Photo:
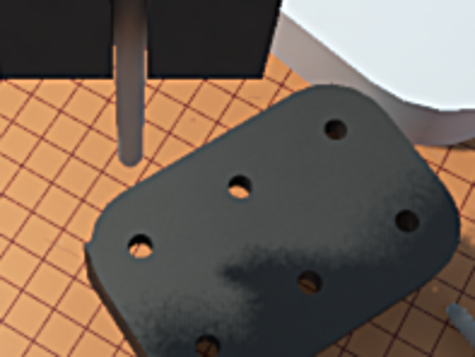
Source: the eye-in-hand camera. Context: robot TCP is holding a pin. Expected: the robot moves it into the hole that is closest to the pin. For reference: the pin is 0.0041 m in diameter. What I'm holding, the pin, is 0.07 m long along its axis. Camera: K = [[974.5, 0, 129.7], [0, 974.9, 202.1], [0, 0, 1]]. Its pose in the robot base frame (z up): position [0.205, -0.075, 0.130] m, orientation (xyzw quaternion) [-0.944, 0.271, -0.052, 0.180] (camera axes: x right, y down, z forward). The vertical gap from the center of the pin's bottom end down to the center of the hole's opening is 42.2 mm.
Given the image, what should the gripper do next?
Shift the pin 0.21 cm right. Then guide it straight in.
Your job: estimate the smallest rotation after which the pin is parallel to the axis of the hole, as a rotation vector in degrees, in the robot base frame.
[0, 0, 0]
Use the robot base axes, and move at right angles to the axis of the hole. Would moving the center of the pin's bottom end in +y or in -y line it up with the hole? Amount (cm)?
0.10 cm -y
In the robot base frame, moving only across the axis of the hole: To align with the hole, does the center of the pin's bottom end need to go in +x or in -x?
+x
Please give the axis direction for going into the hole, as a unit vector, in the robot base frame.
[0.00, 0.00, -1.00]
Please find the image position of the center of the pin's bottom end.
(130, 161)
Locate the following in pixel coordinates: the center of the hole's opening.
(140, 245)
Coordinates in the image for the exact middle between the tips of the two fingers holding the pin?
(130, 22)
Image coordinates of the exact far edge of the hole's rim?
(140, 233)
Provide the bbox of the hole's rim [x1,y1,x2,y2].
[128, 233, 152, 257]
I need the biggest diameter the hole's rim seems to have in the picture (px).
25
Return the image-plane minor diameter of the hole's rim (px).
23
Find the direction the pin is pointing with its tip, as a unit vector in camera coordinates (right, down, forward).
[0.00, 0.37, 0.93]
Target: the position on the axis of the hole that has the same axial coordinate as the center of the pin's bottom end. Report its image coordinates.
(143, 160)
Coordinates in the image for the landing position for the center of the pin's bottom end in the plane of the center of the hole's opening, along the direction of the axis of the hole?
(130, 246)
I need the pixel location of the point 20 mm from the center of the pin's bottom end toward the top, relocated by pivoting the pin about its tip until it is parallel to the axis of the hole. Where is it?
(130, 103)
